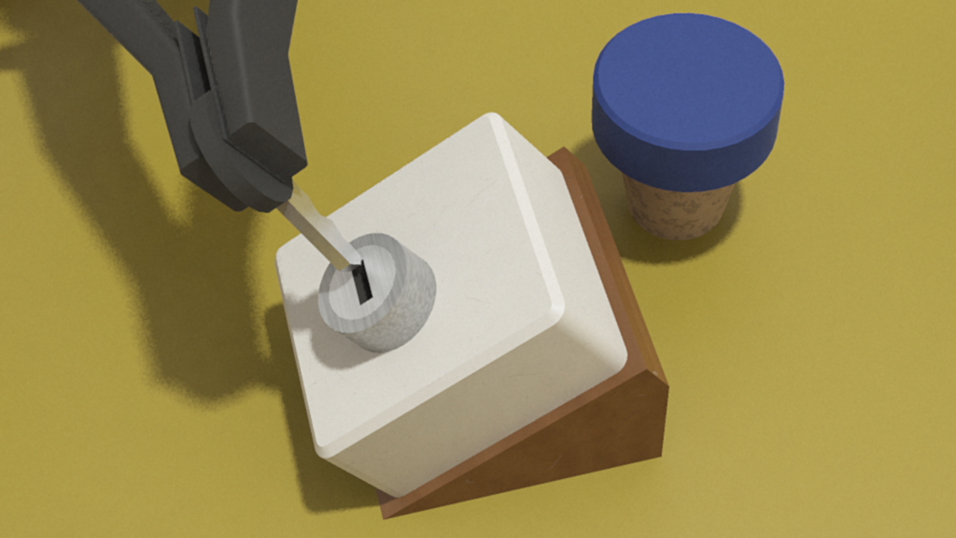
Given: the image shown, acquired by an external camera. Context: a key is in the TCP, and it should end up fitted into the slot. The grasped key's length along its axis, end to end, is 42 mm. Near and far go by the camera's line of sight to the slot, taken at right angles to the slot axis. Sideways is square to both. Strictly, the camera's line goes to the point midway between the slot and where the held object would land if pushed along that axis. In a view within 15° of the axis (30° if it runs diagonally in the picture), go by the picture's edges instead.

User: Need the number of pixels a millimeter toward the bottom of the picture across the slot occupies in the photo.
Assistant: 5.6
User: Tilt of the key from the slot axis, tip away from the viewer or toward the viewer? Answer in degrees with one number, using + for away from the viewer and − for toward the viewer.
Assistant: -15
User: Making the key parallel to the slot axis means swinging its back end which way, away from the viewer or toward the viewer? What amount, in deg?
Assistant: toward, 15 degrees
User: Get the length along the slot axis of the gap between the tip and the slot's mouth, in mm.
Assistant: 0.6 mm
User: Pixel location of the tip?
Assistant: (355, 264)
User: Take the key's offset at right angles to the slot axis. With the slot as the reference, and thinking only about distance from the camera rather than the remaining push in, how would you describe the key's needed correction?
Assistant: Closer to the camera
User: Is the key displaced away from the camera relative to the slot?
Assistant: Yes
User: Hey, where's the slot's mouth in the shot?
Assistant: (361, 282)
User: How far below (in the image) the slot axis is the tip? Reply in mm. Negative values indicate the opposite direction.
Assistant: -2.0
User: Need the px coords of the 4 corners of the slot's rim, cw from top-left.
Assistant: (350, 267), (363, 259), (373, 297), (360, 305)
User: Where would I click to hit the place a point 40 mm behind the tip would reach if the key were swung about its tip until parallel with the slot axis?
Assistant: (209, 162)
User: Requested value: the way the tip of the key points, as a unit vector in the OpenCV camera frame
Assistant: [0.58, 0.63, 0.52]
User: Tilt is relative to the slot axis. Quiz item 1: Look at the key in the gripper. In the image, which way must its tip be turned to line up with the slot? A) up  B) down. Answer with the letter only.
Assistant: A
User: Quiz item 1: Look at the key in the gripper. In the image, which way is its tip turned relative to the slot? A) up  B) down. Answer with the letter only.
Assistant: B
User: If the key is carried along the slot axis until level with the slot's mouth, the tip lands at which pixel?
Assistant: (356, 265)
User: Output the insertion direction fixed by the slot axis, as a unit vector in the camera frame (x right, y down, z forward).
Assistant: [0.54, 0.41, 0.74]
